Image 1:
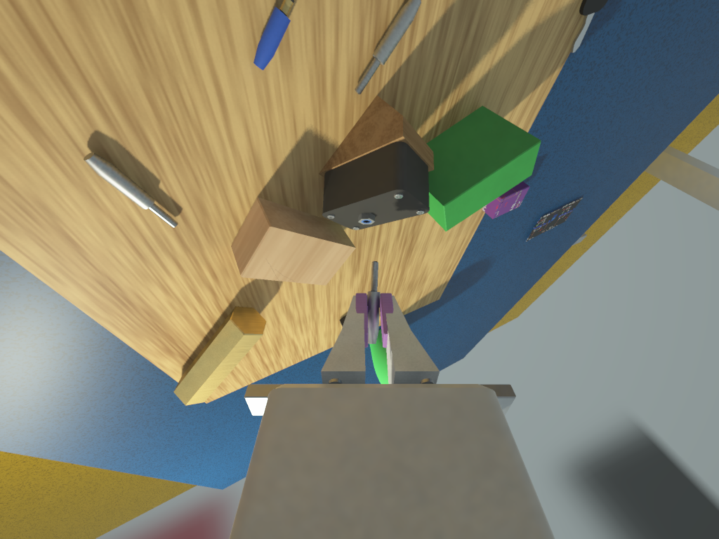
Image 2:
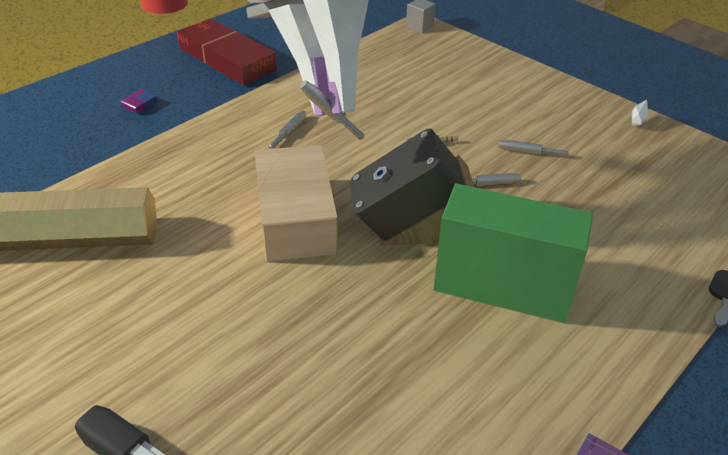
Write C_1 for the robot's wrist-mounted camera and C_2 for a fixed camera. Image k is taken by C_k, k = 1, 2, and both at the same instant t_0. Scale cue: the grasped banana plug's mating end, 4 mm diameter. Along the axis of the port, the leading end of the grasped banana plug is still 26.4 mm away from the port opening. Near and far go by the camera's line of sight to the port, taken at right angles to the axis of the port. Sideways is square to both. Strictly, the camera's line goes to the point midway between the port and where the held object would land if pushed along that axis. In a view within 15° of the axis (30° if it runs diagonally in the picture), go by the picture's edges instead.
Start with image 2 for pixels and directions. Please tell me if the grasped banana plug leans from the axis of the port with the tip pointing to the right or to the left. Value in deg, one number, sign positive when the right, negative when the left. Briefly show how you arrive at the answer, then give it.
Tip at (362, 137)
30 mm back along its center line: (325, 104)
If it were straight, that would be at (328, 100)
The difference has a component of 4.5 px to the left
At about 1.91 px/mm, that's 4.5 / 1.91 = 2.4 mm
Its rear end leans asin(2.4 / 30) = 5° that way, so its tip points to the right
Answer: 5
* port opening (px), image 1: (366, 221)
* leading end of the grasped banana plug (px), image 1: (375, 261)
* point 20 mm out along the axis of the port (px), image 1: (365, 252)
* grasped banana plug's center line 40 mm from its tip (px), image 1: (372, 330)
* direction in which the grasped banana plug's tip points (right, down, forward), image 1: [0.05, -0.99, 0.13]
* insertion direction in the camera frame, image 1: [0.02, -0.98, 0.21]
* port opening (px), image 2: (380, 172)
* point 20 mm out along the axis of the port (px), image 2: (359, 151)
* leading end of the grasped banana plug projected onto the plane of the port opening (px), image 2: (389, 167)
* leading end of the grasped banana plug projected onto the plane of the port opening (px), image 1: (375, 219)
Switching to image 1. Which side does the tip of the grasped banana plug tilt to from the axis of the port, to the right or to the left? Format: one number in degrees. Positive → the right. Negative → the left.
2
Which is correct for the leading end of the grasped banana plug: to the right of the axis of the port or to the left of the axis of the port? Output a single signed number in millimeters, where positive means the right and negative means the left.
5.7
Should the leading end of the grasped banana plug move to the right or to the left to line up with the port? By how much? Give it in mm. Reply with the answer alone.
left, 5.7 mm
